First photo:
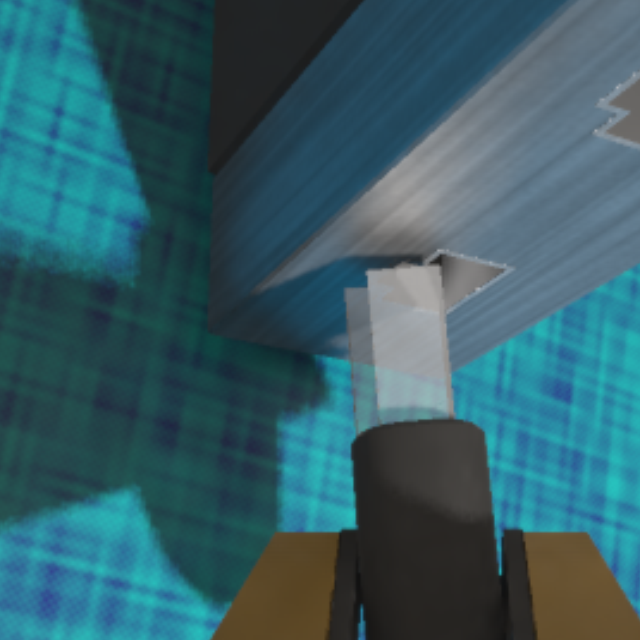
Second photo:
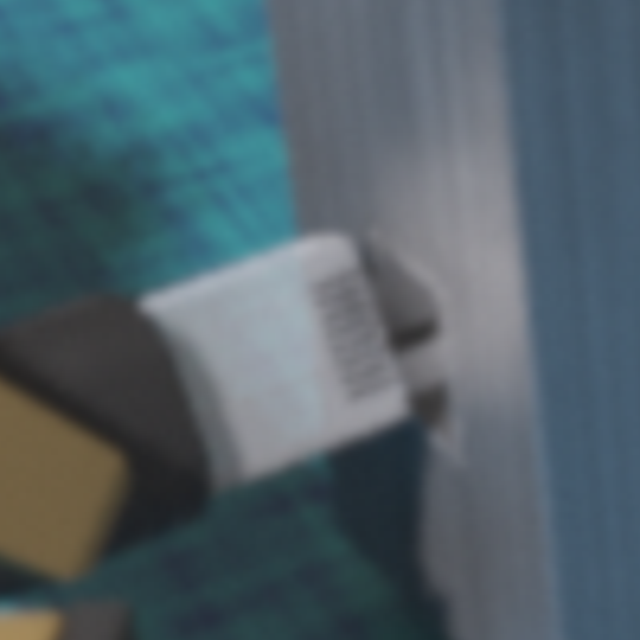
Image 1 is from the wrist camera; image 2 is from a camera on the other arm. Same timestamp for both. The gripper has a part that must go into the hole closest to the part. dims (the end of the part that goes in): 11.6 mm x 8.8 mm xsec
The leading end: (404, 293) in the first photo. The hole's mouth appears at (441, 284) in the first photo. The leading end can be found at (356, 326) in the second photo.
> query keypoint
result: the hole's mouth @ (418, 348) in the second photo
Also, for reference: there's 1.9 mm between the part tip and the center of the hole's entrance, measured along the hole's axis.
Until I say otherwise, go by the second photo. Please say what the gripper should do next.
Tilt the part's back end 5° away from the viewer, pivoting on its leading end. Roll it 30° clockwise, as seen from its back end. Shift the part 3 mm toward the bottom of the picture and 3 mm toward the viewer. Then push it straight in.
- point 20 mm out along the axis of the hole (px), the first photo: (441, 486)
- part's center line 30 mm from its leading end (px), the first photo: (432, 607)
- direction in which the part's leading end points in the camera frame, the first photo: [-0.09, -0.96, 0.25]
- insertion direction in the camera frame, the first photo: [0.00, -0.98, 0.22]
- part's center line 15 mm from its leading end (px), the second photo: (150, 406)
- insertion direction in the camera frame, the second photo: [0.80, -0.39, 0.46]
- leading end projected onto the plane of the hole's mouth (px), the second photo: (383, 315)
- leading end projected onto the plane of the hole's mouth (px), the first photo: (404, 274)
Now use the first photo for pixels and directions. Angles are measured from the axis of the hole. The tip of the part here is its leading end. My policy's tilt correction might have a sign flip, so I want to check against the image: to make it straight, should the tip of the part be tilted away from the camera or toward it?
The tip should be tilted toward the camera.
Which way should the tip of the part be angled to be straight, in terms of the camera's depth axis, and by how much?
Toward the camera, 2°
